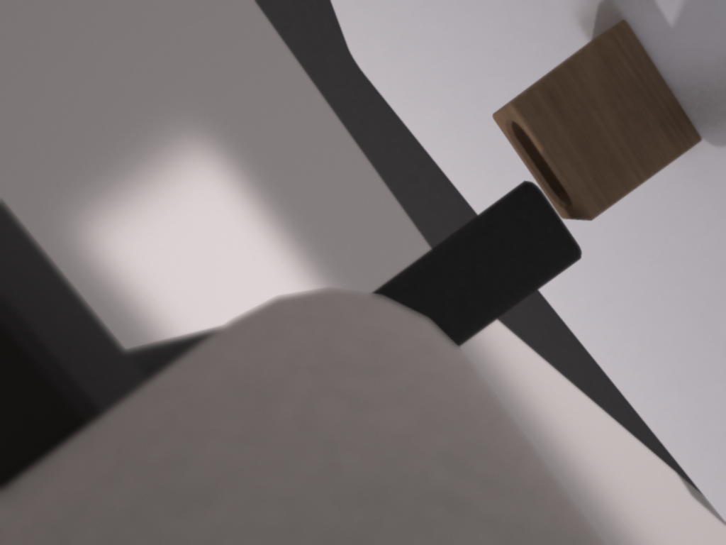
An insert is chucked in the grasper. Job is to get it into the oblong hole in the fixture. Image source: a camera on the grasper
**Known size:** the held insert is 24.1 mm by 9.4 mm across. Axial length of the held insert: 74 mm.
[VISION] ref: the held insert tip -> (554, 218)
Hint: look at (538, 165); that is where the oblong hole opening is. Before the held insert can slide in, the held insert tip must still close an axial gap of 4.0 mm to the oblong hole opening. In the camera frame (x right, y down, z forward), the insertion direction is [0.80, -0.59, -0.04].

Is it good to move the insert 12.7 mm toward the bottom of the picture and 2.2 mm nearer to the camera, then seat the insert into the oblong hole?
Not yet. That move goes the wrong way. Shift the insert 12.7 mm toward the top of the picture and 2.2 mm nearer to the camera. Then guide it straight in.
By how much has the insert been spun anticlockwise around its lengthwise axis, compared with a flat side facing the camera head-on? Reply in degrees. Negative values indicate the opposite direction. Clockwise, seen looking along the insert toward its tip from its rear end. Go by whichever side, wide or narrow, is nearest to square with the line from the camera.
-13
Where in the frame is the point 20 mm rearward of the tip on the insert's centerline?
(489, 265)
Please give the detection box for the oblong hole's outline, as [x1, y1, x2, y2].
[508, 123, 569, 207]
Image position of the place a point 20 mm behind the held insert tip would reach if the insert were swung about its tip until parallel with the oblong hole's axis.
(489, 265)
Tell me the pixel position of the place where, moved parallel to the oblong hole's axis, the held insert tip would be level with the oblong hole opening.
(568, 208)
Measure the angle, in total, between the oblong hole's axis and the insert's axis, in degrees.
0
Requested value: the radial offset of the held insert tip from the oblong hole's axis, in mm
12.9
